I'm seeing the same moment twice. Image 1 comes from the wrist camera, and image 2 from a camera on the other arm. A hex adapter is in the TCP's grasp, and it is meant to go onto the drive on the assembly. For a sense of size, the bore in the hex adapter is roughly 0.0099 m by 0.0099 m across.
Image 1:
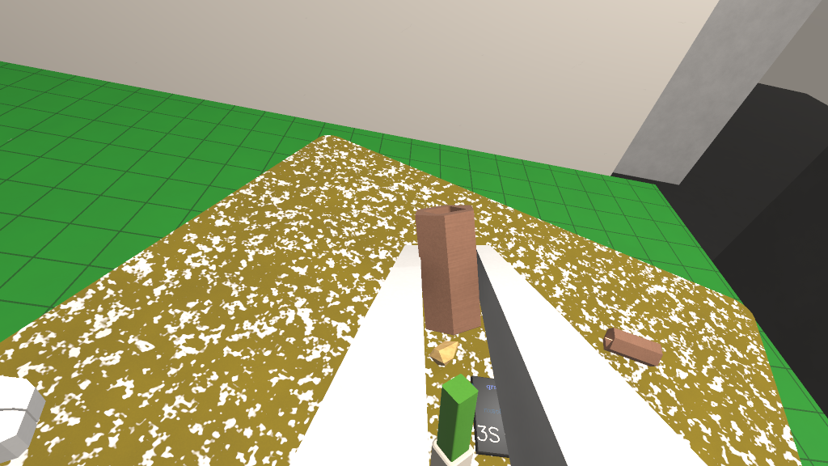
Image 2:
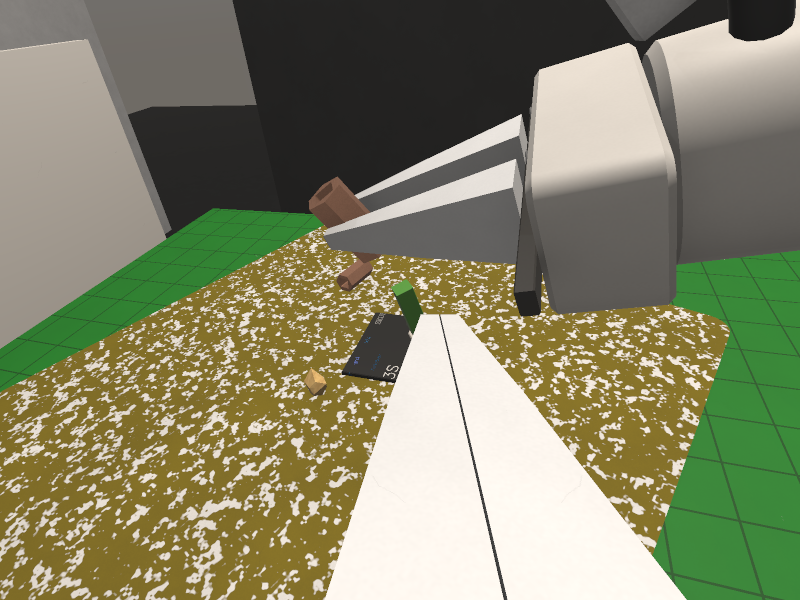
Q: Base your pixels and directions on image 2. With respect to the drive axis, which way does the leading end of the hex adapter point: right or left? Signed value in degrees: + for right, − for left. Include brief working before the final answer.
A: Leading end at [376, 247]
30 mm back along its center line: [333, 203]
If it were straight, that would be at [352, 192]
The difference has a component of 21.5 px left
At about 2.29 px/mm, that's 21.5 / 2.29 = 9.4 mm
Its back end leans asin(9.4 / 30) = 18° that way, so its leading end points right
So: 18

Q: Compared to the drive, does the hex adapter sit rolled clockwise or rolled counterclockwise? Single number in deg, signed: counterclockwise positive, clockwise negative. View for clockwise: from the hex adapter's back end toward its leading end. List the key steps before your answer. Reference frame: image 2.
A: Across its leading end, its midline runs from [362, 258] to [390, 236]
Matched to the drive, that would run from [363, 260] to [389, 235]
So it's rolled about 9° clockwise
So: -9

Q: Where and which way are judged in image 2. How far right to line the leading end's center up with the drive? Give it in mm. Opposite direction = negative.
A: 3.8

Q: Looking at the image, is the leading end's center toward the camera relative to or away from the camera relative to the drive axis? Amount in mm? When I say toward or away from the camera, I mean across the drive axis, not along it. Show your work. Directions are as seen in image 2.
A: Image 2: leading end at [376, 247], drive at [401, 287]
Image 1: leading end at [452, 321], drive at [459, 388]
Let g be the gap along the axis, d the offset away from image 2's camera, and s the offset to the right in image 2
s ≈ -3.8 mm
In image 2 it looks 22.0 mm out along the axis: 0.81 g + 0.59 d + 0.01 s = 22.0
In image 1 it looks -4.8 mm across the axis (right is positive): 0.76 d + 0.65 s = -4.8
Solving: g = 29.4 mm, d = -3.1 mm
So: Toward, 3.1 mm
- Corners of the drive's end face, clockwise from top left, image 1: [441, 385], [461, 373], [479, 391], [458, 404]
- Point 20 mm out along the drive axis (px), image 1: [465, 347]
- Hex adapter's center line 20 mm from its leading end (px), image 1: [448, 261]
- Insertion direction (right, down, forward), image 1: [-0.03, 0.87, 0.49]
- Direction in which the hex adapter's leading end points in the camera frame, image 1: [0.09, 0.97, 0.21]
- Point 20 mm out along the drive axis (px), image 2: [388, 257]
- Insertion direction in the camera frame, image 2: [0.32, 0.73, 0.60]
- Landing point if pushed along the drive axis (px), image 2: [396, 293]
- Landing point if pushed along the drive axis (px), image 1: [446, 383]
